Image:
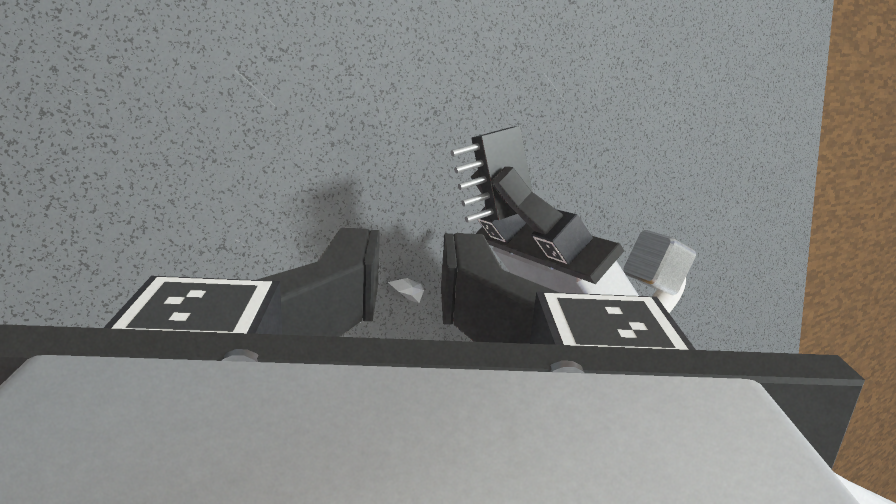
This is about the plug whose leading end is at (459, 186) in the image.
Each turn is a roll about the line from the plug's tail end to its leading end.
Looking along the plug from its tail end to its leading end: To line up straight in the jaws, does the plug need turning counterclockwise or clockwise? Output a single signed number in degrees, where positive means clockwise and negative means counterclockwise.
-7

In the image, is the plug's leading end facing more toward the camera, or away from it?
Toward

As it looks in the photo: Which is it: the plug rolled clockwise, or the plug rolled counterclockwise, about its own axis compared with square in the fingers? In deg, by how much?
7° counterclockwise

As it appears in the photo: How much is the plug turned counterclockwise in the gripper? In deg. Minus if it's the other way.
7
